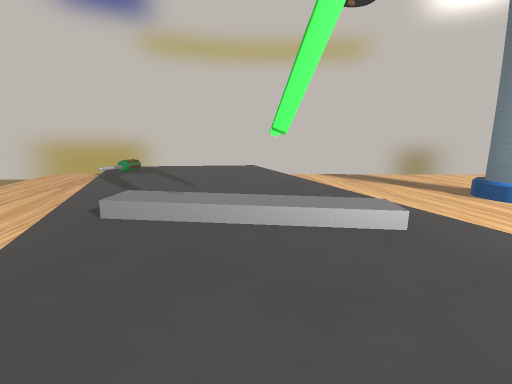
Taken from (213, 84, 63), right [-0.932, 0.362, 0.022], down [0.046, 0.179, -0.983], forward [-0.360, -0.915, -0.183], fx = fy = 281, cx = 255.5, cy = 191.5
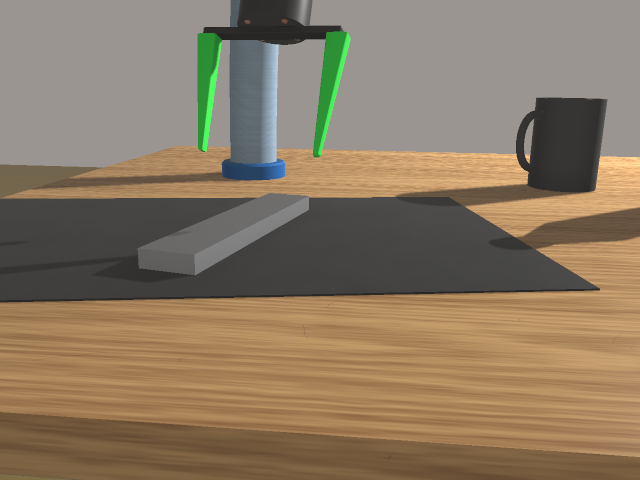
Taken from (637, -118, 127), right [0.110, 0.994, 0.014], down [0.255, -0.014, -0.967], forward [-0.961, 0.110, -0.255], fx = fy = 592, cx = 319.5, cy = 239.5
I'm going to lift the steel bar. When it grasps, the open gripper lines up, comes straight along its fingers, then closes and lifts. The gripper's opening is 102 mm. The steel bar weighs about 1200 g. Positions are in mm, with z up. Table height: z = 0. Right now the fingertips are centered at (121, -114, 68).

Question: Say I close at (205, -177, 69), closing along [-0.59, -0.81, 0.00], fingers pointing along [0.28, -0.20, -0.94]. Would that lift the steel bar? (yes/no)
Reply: no
